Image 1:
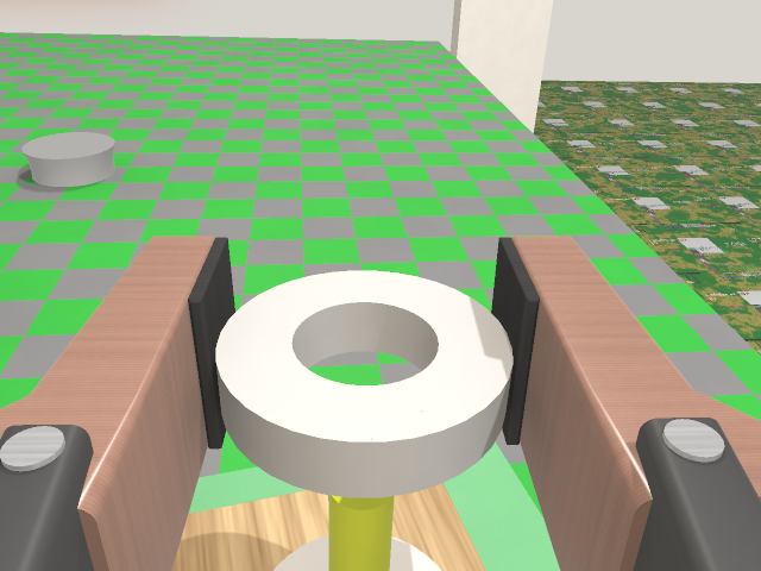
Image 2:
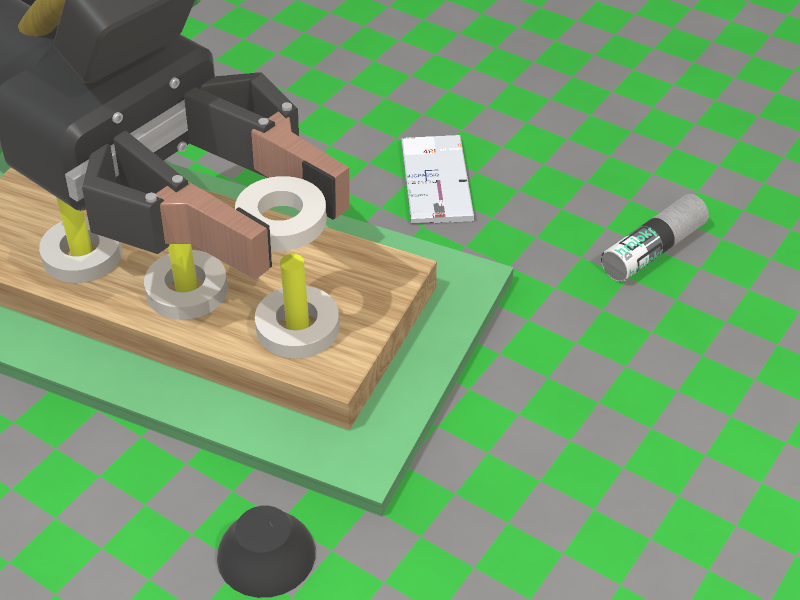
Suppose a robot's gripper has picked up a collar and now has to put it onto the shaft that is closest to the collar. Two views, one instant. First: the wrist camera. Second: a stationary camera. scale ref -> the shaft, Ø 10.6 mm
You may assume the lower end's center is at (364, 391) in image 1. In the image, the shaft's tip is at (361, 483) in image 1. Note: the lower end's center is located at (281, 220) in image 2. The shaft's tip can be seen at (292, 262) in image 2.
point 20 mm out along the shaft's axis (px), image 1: (364, 384)
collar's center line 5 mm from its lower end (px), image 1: (365, 362)
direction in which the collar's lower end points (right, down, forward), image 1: [-0.03, 0.88, 0.48]
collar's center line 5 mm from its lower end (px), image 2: (280, 211)
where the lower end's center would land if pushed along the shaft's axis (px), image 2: (285, 257)
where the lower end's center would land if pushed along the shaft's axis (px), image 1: (361, 505)
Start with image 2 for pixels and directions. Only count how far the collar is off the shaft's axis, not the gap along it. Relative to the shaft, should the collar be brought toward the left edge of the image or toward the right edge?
It should be brought toward the right edge.
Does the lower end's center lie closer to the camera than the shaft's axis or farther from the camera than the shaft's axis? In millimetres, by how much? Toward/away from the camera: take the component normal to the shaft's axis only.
farther, 3.2 mm
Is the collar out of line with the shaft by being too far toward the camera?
No
